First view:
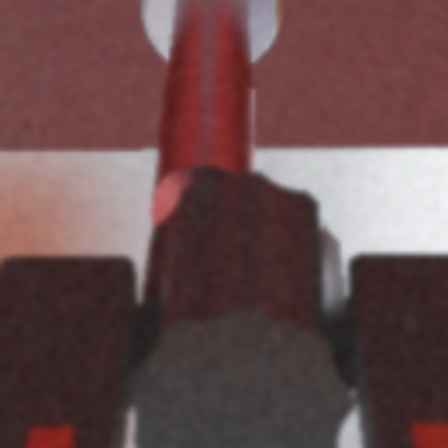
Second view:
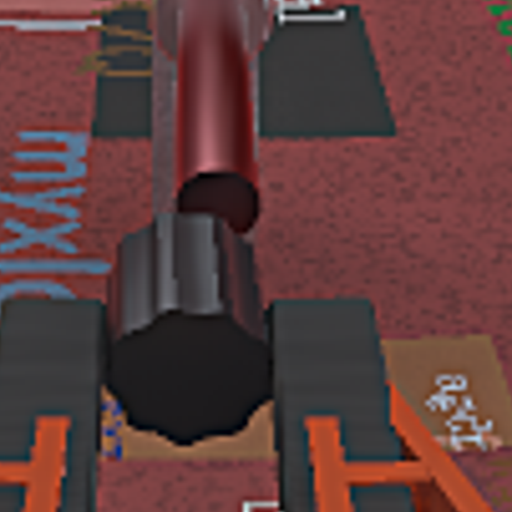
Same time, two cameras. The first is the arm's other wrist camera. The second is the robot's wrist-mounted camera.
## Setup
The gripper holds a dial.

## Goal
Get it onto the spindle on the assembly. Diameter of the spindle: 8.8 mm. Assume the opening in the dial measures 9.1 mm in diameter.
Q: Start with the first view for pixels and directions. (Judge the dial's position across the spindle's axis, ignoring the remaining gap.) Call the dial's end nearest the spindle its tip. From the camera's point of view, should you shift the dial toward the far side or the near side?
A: The far side

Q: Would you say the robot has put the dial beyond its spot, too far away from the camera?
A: No

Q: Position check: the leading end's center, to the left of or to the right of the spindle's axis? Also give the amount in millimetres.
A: 3.3 mm right
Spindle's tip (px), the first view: [203, 213]
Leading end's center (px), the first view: [244, 255]
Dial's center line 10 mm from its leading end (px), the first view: [242, 327]
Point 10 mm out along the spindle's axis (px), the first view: [200, 270]
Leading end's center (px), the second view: [184, 275]
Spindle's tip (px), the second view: [217, 206]
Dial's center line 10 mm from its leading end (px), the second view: [187, 325]
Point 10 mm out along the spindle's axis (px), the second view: [219, 253]
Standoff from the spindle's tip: 11.2 mm
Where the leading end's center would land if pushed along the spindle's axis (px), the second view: [184, 221]
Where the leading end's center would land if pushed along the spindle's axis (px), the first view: [243, 192]
